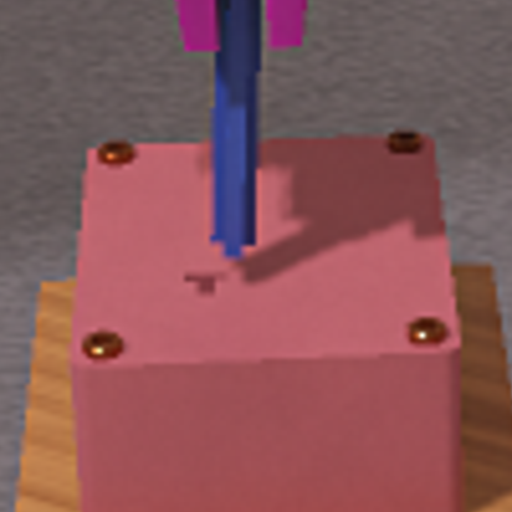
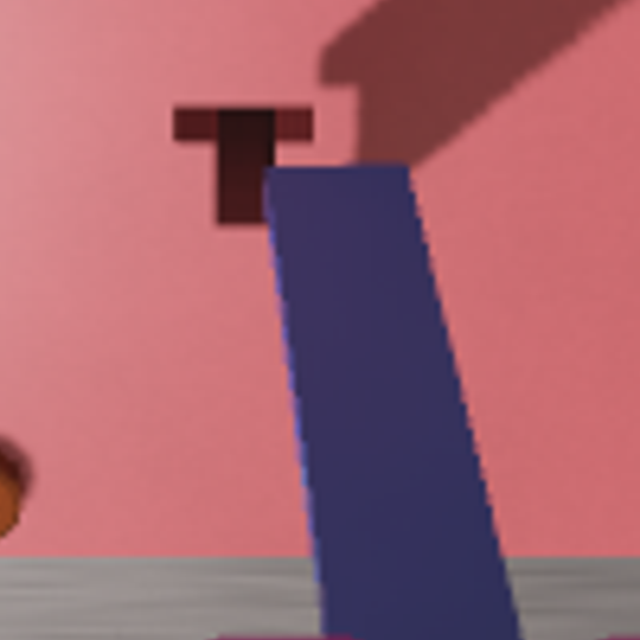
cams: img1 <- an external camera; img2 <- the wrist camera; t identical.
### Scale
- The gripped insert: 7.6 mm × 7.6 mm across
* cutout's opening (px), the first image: (206,284)
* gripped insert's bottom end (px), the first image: (233,248)
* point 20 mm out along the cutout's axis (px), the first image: (200,179)
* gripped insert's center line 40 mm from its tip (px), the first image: (238,34)
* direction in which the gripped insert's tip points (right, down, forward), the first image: [-0.06, 0.90, 0.44]
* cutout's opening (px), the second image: (244,167)
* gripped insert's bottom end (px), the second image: (334,225)
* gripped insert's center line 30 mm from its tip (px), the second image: (401,594)
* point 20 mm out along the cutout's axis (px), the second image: (242,371)
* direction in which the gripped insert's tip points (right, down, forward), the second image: [-0.06, -0.51, 0.86]
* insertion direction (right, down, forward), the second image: [0.00, -0.51, 0.86]
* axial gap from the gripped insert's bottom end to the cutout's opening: 0.007 m
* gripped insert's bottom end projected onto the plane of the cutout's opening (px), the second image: (331,165)
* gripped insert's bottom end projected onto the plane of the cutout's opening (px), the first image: (234,282)
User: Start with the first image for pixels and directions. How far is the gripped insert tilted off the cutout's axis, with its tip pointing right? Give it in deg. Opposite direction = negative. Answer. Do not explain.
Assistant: -3.7
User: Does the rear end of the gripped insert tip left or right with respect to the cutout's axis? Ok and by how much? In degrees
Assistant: right, 3.7°
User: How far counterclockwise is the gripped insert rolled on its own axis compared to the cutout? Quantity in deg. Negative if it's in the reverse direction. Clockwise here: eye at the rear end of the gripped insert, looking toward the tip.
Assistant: 0.0
